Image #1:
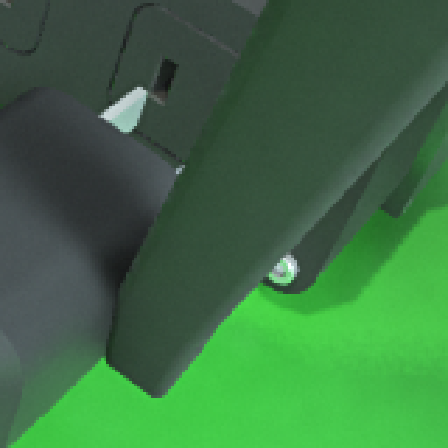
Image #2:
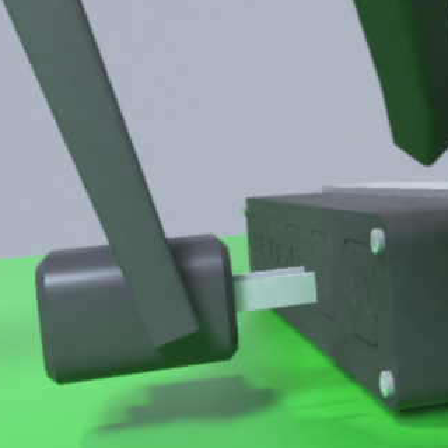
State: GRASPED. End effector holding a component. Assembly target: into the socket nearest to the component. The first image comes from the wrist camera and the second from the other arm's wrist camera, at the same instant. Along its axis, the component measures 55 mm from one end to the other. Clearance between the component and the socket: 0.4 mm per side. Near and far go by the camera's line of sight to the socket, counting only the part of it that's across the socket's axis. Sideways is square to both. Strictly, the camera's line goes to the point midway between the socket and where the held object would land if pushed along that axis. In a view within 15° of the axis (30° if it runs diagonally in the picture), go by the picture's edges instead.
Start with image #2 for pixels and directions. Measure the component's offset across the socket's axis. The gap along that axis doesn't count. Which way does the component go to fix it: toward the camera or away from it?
Away from the camera, 2.7 mm.
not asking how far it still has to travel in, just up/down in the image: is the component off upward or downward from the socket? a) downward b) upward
b
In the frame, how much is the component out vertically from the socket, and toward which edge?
2.9 mm, toward the top edge
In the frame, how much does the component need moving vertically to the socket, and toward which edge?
2.9 mm, toward the bottom edge
